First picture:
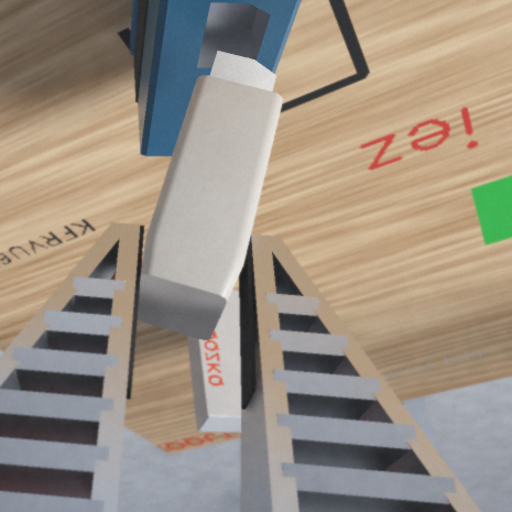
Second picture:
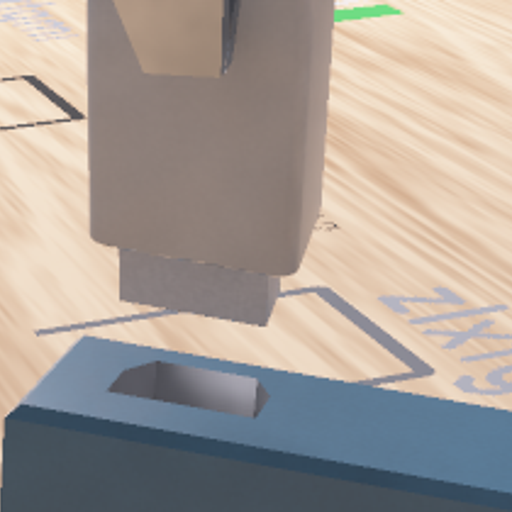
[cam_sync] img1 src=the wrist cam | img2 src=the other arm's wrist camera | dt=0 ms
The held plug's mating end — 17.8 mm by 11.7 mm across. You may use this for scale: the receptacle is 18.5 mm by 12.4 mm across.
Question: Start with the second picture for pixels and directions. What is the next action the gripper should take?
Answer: Tilt the held plug's tail end 3° to the right and 18° away from the viewer, pivoting on its tip. Then push it straight in.
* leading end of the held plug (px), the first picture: [240, 87]
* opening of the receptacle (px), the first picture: [233, 37]
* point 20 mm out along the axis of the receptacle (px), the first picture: [244, 115]
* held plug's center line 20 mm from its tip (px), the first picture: [217, 170]
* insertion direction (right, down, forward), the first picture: [-0.03, -0.87, 0.49]
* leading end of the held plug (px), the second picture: [204, 285]
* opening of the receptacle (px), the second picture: [193, 386]
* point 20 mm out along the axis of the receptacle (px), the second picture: [207, 229]
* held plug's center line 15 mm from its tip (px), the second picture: [207, 181]
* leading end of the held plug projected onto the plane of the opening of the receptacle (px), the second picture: [195, 387]
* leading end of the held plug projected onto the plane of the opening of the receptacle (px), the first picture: [233, 38]
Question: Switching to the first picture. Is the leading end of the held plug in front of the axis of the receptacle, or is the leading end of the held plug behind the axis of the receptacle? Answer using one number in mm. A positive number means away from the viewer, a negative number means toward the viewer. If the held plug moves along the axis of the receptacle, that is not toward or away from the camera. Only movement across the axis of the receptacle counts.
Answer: 0.2
